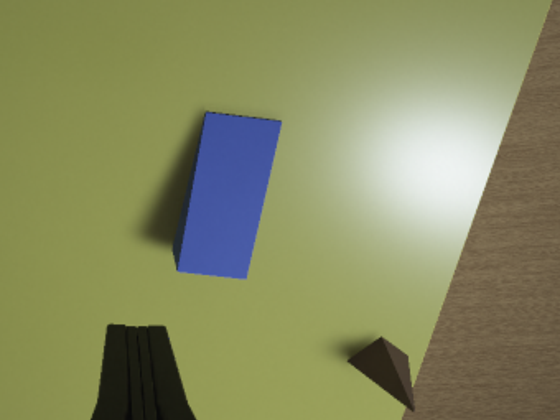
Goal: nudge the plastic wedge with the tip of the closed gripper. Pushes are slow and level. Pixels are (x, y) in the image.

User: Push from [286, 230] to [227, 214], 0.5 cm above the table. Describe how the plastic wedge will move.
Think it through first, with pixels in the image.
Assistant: In the image, it goes mostly left.
The center of mass is at [219, 214].
The push's line passes through the center of mass.
Pushing left, through the center of mass, slides it with almost no turn.
Answer: It slides along with almost no turn.
